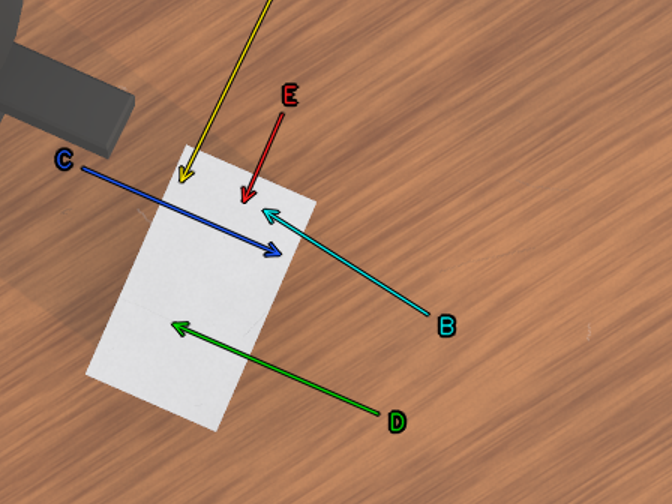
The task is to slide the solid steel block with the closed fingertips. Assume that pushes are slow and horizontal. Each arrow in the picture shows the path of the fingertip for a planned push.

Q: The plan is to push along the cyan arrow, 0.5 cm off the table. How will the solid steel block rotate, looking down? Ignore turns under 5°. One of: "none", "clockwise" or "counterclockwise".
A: counterclockwise
